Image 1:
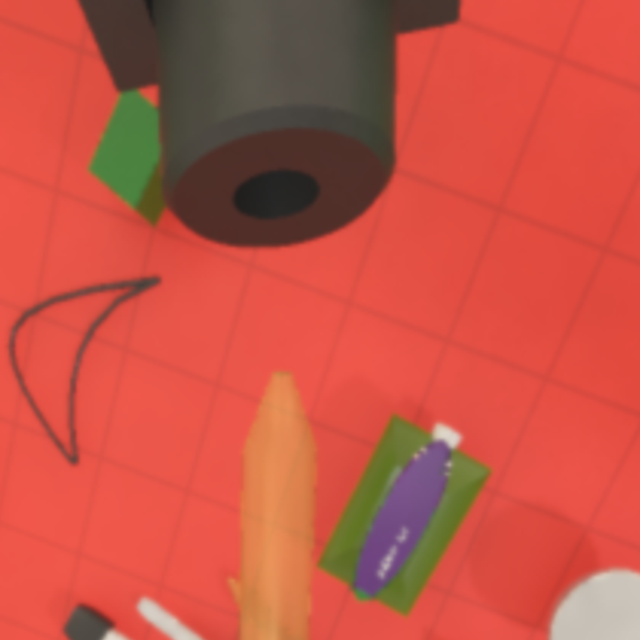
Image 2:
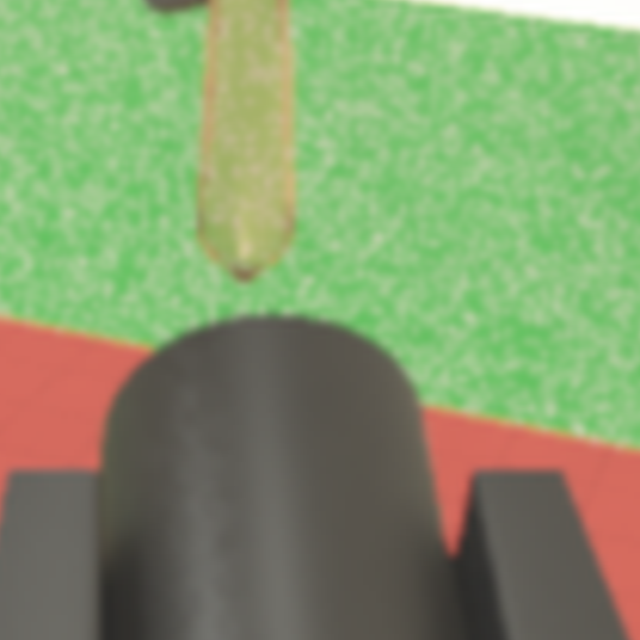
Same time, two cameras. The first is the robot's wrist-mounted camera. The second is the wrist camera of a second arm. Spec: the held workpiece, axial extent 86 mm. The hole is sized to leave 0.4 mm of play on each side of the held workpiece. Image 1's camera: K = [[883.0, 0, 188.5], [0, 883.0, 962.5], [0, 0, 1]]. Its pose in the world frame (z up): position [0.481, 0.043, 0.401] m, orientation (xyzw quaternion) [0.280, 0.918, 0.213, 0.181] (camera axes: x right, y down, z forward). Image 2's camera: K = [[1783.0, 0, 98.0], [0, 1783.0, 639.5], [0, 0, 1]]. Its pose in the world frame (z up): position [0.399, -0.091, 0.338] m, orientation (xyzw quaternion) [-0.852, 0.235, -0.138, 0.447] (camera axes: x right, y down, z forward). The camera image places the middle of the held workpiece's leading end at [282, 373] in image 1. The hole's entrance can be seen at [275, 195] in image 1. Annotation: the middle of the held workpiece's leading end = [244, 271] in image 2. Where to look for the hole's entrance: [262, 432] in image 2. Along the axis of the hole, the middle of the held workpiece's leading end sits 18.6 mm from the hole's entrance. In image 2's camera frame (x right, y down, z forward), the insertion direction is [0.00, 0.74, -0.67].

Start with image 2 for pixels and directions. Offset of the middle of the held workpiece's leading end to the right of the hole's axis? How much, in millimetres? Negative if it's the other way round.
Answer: -0.3
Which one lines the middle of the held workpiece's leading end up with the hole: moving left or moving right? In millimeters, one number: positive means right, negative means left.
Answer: +0.3
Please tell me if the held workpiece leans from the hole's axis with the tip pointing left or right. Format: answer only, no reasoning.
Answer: Left
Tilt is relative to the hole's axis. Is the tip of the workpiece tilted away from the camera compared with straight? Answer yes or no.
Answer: no
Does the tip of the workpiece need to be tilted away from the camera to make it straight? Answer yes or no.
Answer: yes
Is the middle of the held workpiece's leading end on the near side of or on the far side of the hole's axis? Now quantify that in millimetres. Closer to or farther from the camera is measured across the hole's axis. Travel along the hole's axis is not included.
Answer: Near side, 2.5 mm
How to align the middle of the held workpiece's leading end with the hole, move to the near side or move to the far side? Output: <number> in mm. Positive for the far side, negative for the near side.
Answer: +2.5
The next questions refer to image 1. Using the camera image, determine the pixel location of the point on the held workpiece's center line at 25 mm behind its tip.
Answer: [274, 603]
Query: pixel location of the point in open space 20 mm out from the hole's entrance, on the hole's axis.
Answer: [279, 394]
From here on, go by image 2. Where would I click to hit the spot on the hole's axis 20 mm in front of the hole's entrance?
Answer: [248, 284]
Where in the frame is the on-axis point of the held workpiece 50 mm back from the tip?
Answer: [248, 36]
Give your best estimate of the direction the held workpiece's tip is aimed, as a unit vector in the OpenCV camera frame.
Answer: [-0.07, 0.67, -0.74]
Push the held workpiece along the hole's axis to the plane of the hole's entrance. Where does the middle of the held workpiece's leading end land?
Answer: [257, 410]
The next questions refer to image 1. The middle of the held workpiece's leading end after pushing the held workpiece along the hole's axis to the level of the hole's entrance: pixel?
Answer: [279, 182]
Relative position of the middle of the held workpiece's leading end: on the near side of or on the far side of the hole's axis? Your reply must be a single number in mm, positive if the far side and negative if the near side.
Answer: -2.5
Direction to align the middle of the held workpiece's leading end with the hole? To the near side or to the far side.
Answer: Far side
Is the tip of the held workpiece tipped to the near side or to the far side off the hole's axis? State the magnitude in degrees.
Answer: Near side, 6.3 degrees
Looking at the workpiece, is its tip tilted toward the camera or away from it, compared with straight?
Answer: toward
